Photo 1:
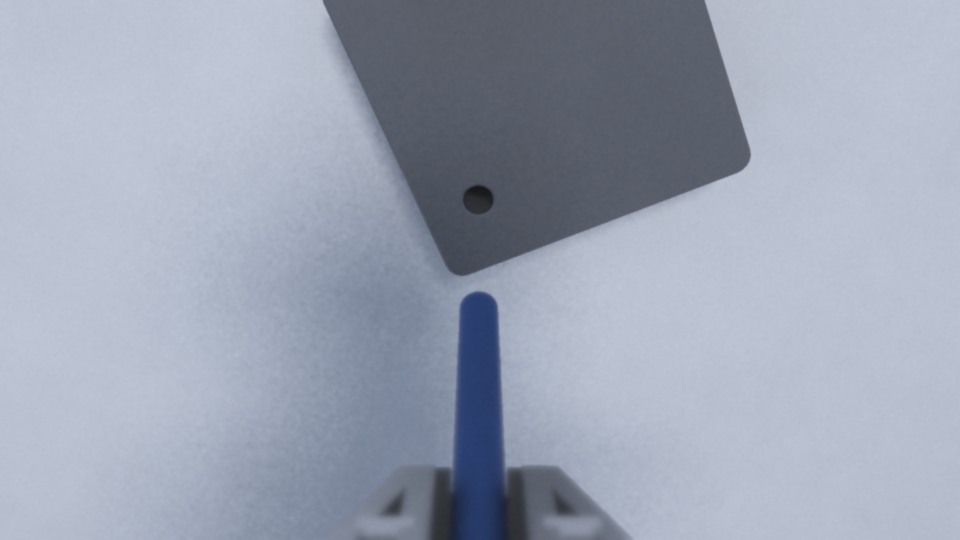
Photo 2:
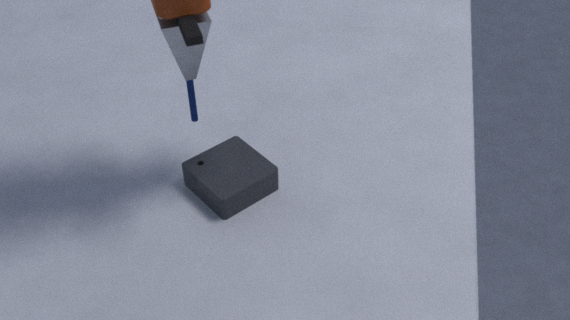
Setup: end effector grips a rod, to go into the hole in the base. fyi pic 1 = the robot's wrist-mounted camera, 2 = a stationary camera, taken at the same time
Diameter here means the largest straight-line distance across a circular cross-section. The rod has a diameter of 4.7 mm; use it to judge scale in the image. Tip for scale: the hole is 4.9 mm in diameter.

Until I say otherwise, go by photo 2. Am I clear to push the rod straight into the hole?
Yes. It's lined up and straight, so push it straight in.
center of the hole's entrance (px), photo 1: (478, 200)
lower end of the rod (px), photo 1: (478, 308)
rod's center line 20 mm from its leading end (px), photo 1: (478, 395)
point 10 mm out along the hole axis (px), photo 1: (478, 222)
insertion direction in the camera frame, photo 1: [0.00, -0.40, 0.92]
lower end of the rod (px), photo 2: (194, 119)
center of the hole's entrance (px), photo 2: (200, 162)
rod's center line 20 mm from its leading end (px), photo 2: (191, 95)
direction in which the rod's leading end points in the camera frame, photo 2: [0.01, 0.76, 0.65]
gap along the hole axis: 40 mm
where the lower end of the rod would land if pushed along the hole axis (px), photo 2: (200, 162)
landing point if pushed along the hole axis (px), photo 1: (478, 200)
